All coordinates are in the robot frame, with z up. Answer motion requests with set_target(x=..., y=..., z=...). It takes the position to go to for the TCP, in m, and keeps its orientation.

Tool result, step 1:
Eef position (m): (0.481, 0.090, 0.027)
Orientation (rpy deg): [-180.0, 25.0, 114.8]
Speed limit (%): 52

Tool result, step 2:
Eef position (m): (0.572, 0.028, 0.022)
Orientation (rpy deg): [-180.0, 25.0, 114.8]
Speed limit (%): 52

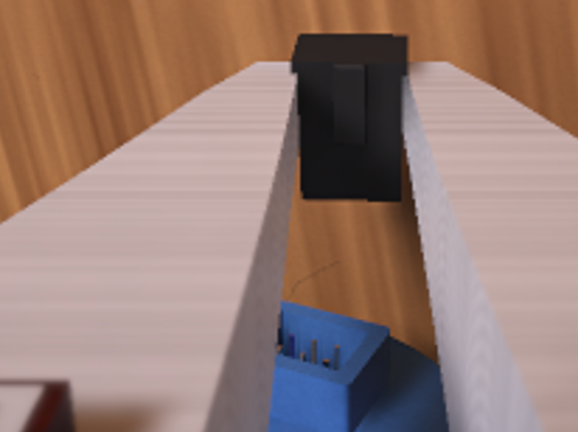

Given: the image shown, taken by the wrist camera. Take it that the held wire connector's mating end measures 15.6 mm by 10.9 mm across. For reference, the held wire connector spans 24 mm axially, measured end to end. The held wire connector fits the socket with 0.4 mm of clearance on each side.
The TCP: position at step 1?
(0.481, 0.090, 0.027)
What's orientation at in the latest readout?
[-180.0, 25.0, 114.8]
